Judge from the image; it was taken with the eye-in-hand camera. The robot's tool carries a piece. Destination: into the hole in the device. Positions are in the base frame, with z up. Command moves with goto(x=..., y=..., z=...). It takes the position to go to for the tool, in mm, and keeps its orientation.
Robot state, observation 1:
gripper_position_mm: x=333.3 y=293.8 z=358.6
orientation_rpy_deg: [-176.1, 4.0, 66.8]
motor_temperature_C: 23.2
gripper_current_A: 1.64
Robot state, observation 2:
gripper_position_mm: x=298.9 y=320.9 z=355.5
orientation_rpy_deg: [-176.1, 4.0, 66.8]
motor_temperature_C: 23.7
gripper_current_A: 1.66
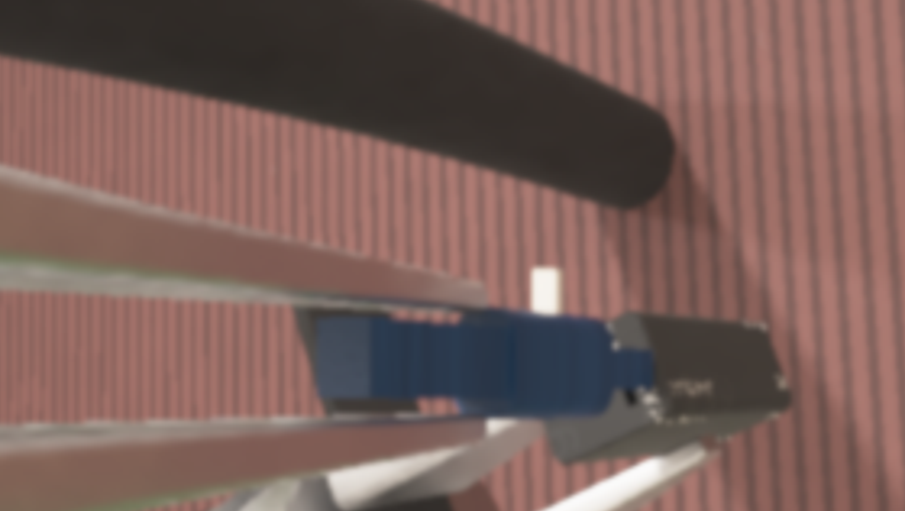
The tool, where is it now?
x=298.9 y=320.9 z=355.5

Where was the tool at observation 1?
x=333.3 y=293.8 z=358.6

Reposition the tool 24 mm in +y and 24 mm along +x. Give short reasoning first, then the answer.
Now at x=298.9 y=320.9 z=355.5
Move by x=24.0 y=24.0 z=0.0
x: 298.9 + 24.0 = 322.9
y: 320.9 + 24.0 = 344.9
z: 355.5 + 0.0 = 355.5
Answer: goto(x=322.9, y=344.9, z=355.5)

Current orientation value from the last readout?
[-176.1, 4.0, 66.8]
